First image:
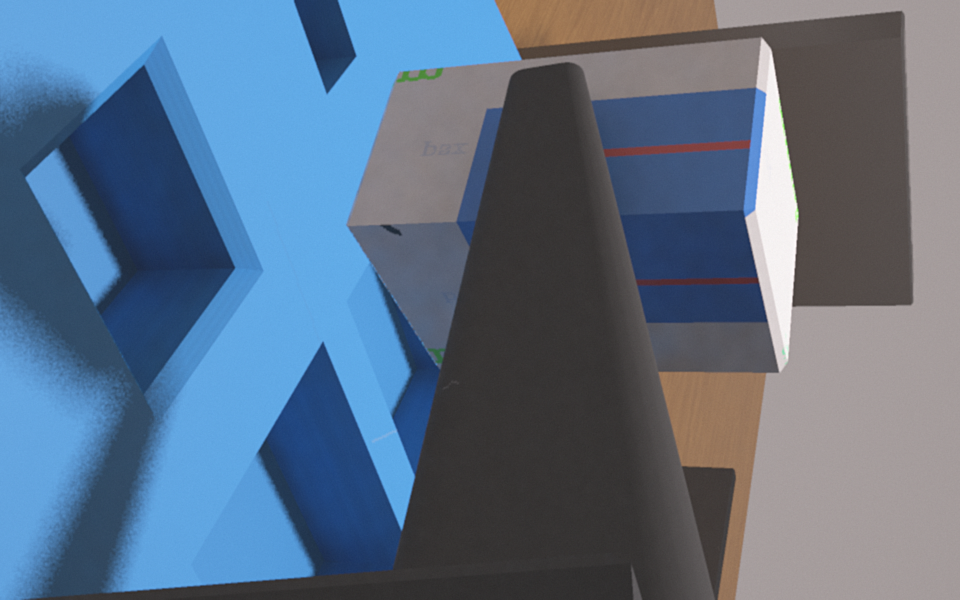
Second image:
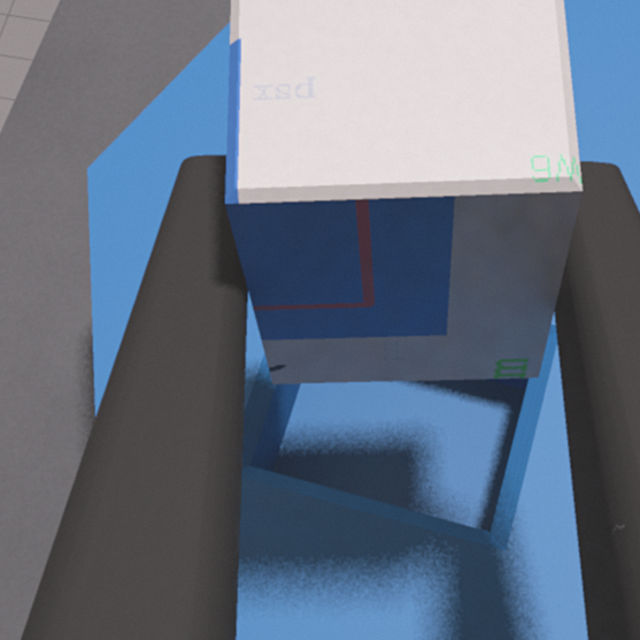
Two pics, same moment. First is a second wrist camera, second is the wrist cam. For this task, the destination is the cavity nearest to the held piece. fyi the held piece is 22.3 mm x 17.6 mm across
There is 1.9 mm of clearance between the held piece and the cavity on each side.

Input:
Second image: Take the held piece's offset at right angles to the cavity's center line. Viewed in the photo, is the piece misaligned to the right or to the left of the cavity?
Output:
Right

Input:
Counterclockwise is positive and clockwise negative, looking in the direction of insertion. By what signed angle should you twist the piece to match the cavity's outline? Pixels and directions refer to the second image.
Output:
-17°
